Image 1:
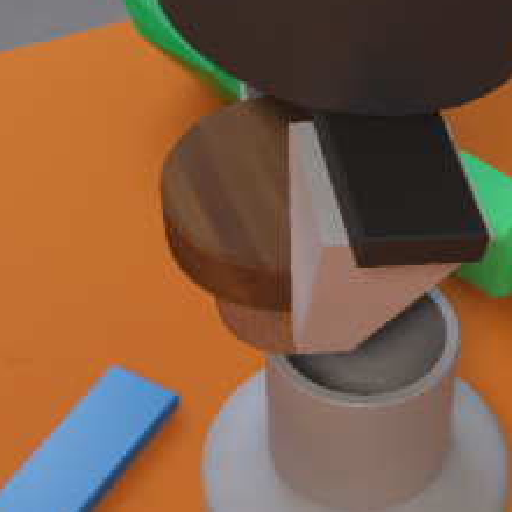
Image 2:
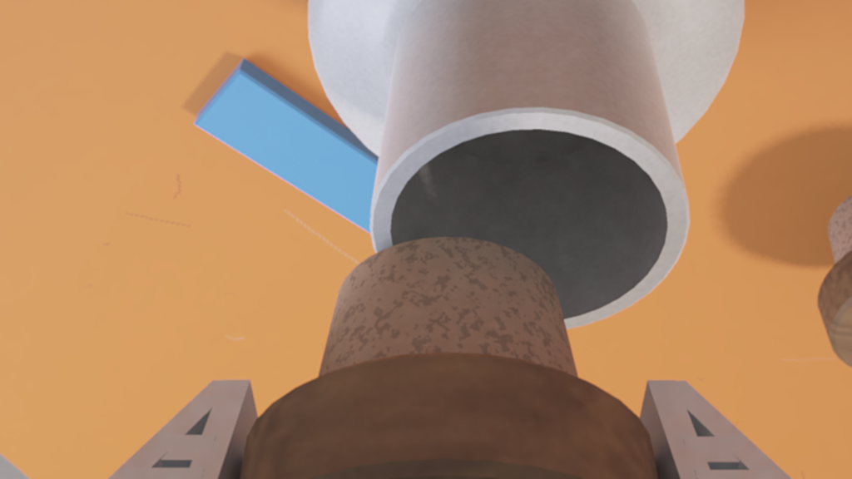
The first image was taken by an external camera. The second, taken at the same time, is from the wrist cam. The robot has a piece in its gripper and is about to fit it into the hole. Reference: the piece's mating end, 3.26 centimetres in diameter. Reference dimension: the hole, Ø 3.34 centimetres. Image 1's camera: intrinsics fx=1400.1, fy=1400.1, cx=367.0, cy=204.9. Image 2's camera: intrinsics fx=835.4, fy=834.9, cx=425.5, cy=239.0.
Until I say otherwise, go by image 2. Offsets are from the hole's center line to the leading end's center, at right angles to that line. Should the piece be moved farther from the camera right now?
No
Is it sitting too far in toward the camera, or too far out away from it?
Too far out away from it
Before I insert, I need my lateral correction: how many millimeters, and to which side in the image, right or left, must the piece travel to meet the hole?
9.9 mm, right
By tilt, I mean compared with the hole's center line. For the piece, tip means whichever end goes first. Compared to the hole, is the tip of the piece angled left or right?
Left.
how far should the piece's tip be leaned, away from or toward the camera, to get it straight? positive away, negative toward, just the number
+2°
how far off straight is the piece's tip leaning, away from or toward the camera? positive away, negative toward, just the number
-2°
